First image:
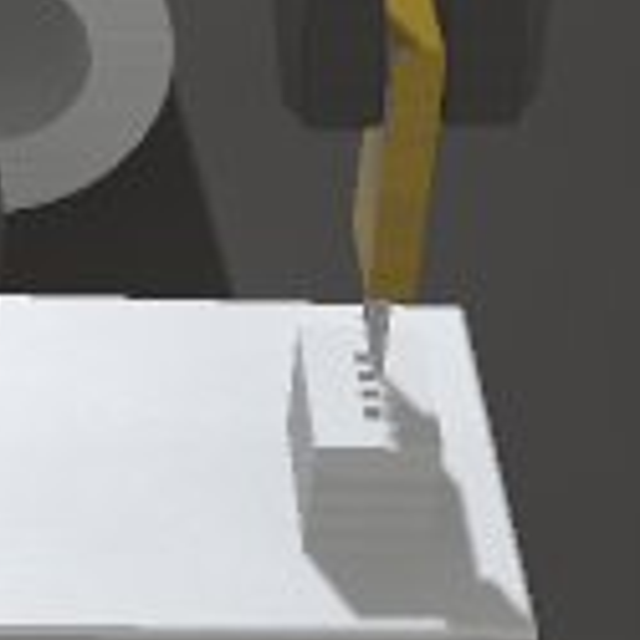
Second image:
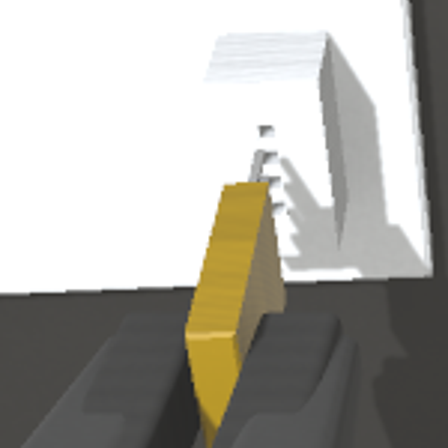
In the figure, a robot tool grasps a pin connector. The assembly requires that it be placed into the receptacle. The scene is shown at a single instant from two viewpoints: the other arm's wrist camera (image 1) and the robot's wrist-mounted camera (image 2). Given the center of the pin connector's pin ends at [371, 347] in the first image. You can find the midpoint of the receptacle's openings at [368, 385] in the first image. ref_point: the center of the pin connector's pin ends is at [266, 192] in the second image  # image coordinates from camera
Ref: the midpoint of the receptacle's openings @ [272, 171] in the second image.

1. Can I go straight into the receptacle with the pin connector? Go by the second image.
Yes. It's lined up and straight, so slide it straight in.
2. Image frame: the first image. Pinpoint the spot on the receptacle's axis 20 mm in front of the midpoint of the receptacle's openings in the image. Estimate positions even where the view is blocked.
[396, 157]
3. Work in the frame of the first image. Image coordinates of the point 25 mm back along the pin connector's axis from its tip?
[408, 57]
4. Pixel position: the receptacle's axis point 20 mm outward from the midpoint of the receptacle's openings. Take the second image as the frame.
[241, 304]
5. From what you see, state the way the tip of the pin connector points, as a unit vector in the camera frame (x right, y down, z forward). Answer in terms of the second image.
[-0.08, -0.54, 0.84]
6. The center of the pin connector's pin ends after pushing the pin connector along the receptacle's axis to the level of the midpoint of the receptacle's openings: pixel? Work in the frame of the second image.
[271, 171]
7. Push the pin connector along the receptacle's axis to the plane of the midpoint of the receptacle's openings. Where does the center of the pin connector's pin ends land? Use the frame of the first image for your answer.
[367, 385]
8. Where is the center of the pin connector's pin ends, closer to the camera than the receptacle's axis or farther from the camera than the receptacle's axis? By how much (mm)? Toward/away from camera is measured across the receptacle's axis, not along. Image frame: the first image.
0 mm
